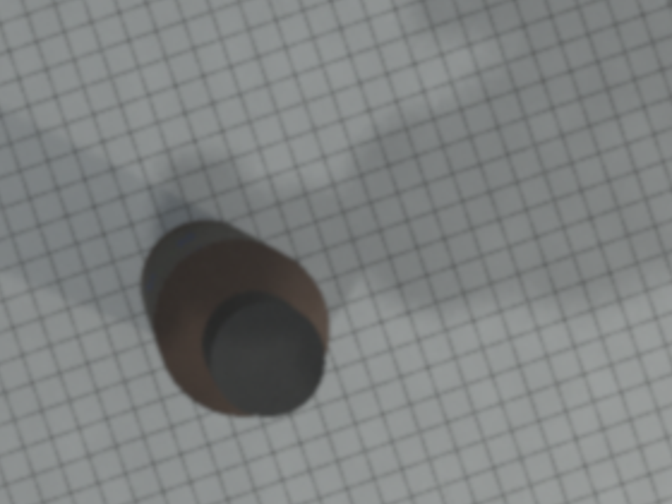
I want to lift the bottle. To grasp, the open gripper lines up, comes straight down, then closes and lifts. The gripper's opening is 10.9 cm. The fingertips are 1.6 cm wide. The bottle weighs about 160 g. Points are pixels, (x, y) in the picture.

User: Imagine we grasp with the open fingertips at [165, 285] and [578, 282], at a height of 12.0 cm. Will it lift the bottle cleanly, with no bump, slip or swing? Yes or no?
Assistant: No
